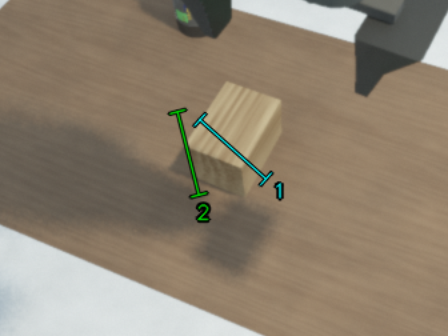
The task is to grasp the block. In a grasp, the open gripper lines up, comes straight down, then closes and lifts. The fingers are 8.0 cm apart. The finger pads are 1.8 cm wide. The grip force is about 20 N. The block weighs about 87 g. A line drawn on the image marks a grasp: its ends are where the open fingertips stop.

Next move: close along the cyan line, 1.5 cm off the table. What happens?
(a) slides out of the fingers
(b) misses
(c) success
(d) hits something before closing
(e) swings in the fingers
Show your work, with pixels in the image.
Open fingertips: (199, 119) and (265, 178)
Way in: clear.
The fingers overlap it by 2.9 cm from their tips.
Width at the pads: 6.0 cm
Once gripped, the pads press on it about 5° from head-on.
Weight: about 87 g
Center of mass: (235, 138), 0.6 cm horizontally from the middle of where it's gripped
The pads can hold that.
Answer: c
